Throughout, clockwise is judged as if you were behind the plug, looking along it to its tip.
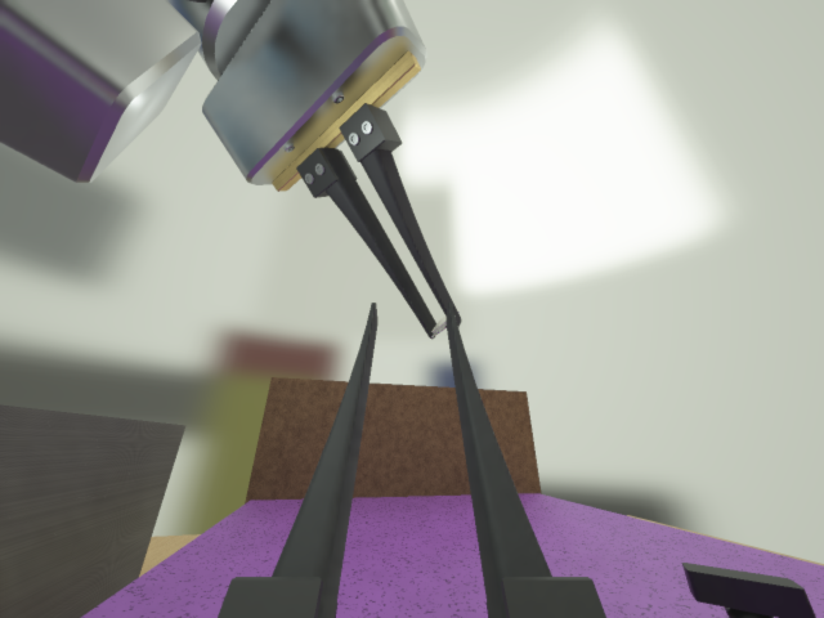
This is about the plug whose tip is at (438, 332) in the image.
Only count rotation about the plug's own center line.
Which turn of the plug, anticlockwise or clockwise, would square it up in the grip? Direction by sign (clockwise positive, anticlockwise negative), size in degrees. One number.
-14
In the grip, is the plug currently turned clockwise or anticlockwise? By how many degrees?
14° clockwise
